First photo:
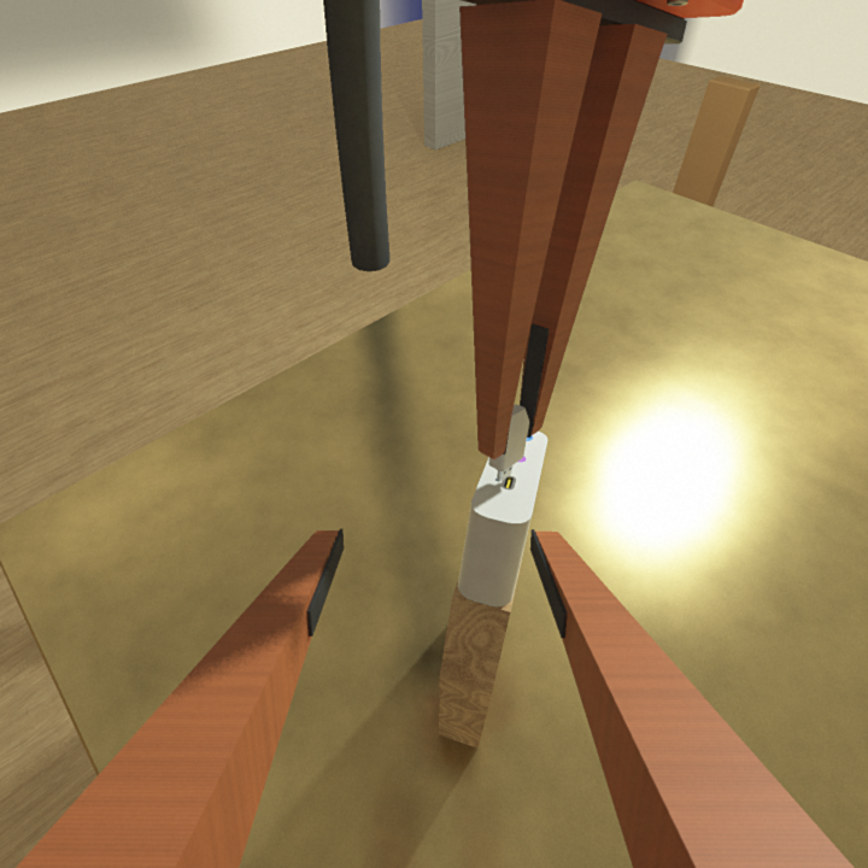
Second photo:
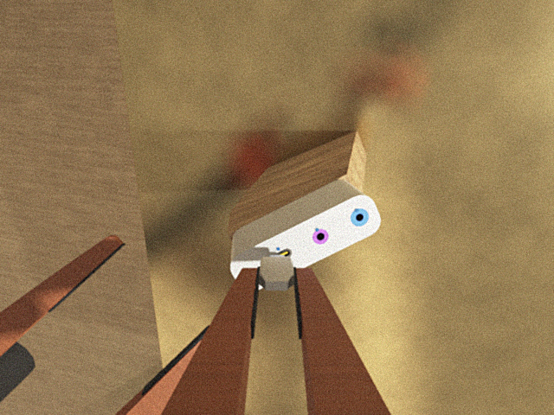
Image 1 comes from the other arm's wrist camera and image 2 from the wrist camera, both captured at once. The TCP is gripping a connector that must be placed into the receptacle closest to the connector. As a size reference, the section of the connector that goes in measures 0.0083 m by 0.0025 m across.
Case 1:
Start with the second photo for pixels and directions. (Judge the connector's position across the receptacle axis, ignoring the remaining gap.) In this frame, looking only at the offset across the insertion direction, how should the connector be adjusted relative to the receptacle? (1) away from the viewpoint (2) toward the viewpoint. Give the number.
1
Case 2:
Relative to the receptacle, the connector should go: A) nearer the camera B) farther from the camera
B
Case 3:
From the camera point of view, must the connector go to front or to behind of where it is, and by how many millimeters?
To behind, 1.5 mm
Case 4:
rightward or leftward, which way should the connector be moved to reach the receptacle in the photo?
rightward
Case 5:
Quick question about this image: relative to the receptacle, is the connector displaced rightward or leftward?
It's displaced leftward.
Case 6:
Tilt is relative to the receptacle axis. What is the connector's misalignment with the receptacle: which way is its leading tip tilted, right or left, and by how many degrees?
Right, 5 degrees
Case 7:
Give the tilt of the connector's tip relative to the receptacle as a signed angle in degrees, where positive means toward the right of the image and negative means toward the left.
+5°
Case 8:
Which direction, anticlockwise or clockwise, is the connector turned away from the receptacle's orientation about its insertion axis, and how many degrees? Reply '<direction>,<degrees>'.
clockwise,26
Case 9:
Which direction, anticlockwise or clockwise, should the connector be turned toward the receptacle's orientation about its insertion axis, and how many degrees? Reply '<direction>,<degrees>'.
anticlockwise,26
